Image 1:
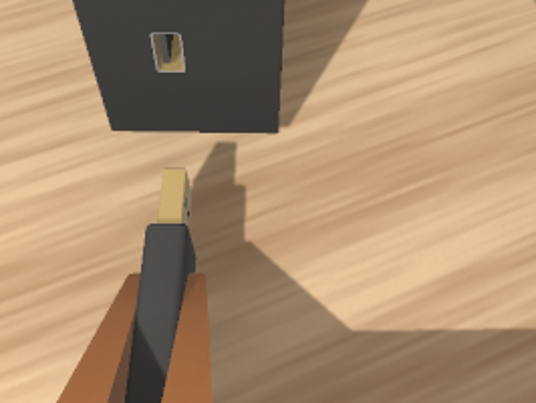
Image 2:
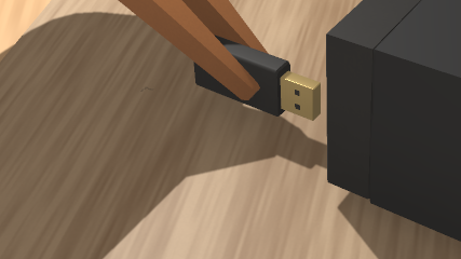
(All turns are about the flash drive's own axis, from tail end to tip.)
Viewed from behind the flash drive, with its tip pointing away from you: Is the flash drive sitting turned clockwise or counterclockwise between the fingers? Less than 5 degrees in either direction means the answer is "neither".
neither
